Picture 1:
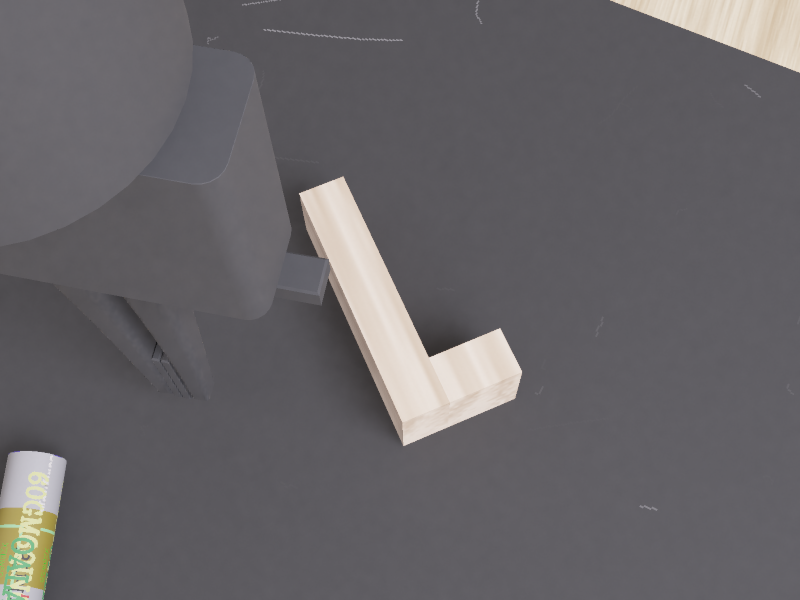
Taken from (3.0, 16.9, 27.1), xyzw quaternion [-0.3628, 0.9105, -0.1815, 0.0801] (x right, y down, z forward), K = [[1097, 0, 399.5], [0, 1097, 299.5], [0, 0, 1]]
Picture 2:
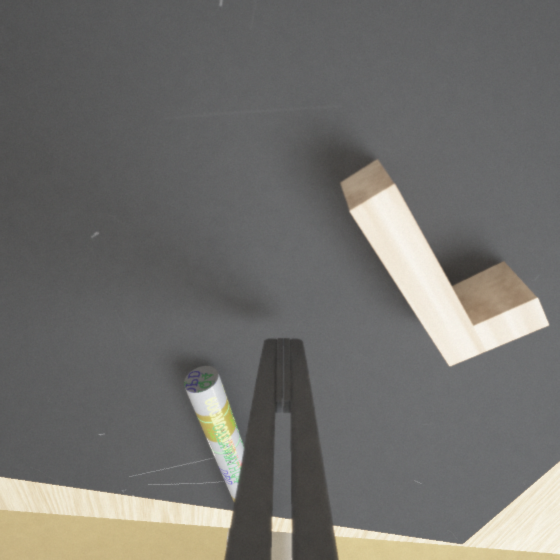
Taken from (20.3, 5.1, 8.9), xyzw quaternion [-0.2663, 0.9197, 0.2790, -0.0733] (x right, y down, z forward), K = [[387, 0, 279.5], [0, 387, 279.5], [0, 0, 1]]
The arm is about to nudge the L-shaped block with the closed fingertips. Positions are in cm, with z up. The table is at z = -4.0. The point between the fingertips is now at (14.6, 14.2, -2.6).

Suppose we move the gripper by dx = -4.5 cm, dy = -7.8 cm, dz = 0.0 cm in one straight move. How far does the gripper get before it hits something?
About 4.4 cm
